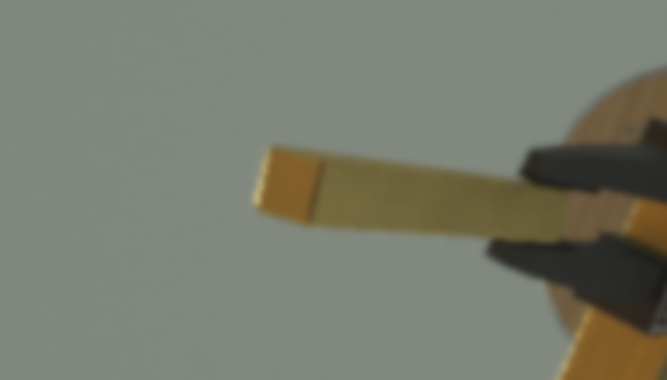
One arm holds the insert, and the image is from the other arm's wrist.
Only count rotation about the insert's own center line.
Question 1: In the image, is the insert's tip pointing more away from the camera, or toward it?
Toward

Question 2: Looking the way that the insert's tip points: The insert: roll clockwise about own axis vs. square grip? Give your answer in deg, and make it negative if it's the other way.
10

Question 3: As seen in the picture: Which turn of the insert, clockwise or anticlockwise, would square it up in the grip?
Clockwise

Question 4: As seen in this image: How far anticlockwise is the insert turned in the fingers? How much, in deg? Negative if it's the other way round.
10

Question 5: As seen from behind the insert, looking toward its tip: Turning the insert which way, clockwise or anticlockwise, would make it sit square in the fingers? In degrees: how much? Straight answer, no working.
Anticlockwise, 10°
